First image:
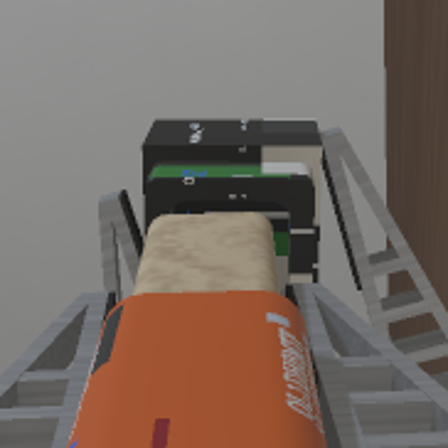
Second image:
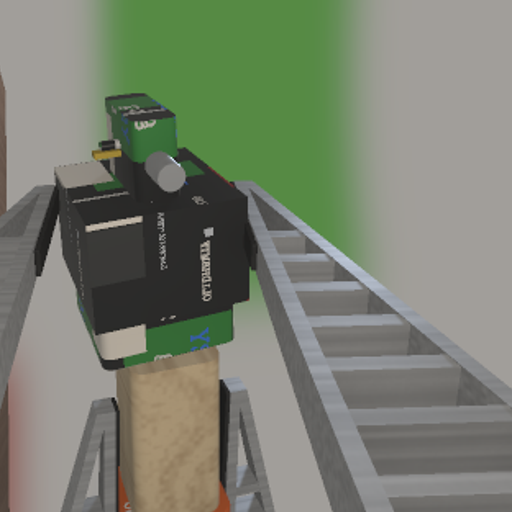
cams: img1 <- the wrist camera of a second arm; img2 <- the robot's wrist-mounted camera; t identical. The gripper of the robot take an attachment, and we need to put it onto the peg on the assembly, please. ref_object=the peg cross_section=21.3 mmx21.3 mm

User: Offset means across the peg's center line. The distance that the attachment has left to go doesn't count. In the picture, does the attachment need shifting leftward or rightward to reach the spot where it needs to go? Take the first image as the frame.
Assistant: It needs shifting leftward.

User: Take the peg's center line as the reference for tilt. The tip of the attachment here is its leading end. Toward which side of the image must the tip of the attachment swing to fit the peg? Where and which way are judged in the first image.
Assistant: Right
